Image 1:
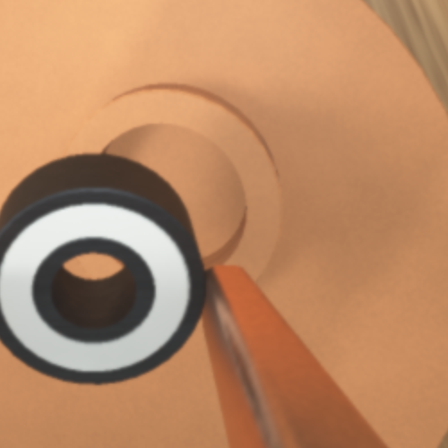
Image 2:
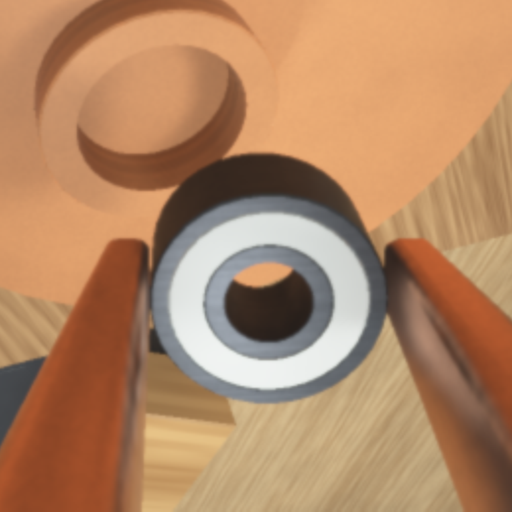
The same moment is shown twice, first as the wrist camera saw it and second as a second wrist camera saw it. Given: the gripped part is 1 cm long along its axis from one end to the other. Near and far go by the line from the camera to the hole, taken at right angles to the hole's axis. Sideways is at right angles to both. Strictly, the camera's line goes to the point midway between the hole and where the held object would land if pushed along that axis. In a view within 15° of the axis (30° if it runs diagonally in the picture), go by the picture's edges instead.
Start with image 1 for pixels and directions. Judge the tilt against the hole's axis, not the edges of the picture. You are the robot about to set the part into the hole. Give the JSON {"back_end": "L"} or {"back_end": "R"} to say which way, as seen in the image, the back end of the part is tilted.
{"back_end": "R"}

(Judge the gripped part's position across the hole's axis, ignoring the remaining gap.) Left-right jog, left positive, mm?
-6.7 mm

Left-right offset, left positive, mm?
6.7 mm

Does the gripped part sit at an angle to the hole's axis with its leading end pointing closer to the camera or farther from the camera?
closer

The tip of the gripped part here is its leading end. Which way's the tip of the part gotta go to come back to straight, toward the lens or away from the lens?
Away
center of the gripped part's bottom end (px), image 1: [93, 245]
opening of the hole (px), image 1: [163, 203]
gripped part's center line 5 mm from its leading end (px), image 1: [93, 267]
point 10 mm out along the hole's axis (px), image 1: [155, 221]
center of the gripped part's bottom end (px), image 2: [258, 250]
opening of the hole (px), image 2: [164, 121]
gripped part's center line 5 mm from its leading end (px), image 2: [263, 275]
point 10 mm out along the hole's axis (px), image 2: [179, 160]
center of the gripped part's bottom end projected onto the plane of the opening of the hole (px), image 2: [200, 124]
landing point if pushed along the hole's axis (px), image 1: [130, 189]

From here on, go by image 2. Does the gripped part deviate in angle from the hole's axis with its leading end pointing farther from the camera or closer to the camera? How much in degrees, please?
16° farther

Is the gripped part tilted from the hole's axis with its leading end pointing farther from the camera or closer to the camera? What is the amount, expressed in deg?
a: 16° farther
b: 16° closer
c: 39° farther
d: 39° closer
a

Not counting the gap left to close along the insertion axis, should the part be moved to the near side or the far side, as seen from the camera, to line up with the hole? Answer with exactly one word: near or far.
near

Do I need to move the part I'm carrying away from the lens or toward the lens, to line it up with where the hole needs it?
I need to move it toward the lens.
